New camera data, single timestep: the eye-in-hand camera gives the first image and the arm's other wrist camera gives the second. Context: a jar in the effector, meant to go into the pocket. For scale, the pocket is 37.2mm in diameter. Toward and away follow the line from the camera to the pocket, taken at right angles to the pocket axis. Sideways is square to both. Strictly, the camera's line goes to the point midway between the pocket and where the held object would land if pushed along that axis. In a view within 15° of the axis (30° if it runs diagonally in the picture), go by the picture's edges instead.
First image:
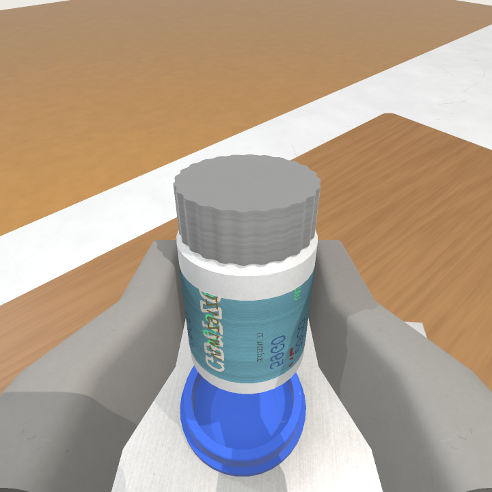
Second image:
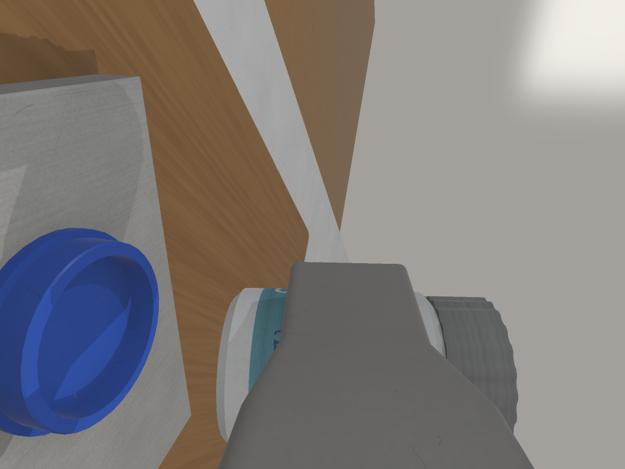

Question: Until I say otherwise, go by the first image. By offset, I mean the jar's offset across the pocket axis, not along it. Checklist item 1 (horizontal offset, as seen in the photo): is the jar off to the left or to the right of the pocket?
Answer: Right

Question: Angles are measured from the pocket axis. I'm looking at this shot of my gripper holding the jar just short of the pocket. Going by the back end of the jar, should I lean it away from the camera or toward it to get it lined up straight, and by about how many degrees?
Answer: Toward the camera, 12°

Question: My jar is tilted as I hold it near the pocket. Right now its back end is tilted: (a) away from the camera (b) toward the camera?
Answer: a

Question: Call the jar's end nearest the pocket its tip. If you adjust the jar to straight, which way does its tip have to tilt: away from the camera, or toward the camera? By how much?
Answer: Away from the camera, 12 degrees
